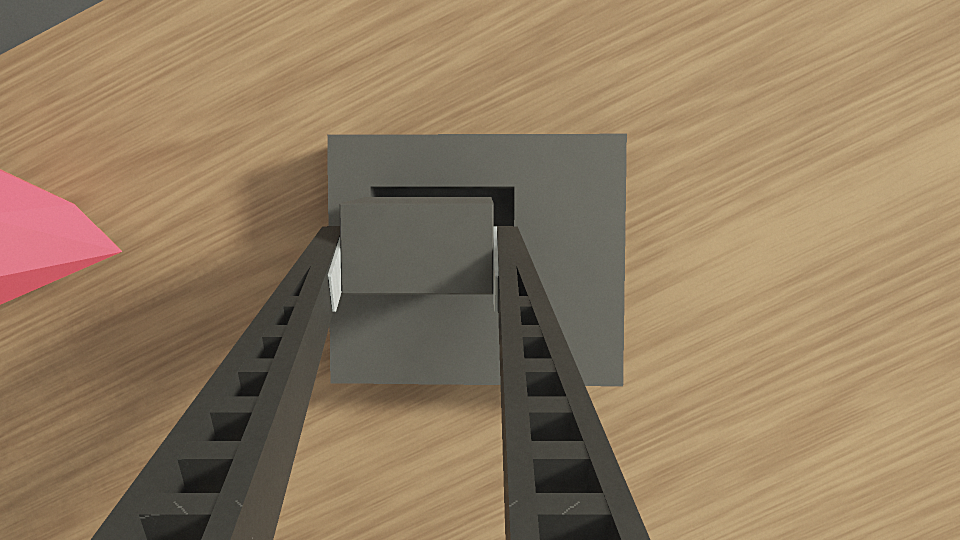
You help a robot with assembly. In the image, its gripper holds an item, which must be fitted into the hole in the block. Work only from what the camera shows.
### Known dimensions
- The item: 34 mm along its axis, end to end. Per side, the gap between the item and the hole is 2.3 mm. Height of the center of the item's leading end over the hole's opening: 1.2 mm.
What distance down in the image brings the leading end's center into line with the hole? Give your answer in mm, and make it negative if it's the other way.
0
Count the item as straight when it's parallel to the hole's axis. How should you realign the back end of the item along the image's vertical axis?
Tilt it up
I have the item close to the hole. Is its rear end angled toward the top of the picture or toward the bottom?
Bottom
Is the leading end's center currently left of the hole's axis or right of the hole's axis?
Left
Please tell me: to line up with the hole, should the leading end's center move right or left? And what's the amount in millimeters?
Right, 3 mm
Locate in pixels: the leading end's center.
[428, 233]
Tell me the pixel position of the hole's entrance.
[442, 233]
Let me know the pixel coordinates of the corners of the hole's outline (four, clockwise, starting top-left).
[370, 186], [514, 186], [513, 280], [371, 280]
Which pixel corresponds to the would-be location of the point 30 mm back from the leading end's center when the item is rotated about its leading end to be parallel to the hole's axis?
[411, 238]
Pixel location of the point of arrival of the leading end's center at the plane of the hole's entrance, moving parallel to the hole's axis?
[429, 233]
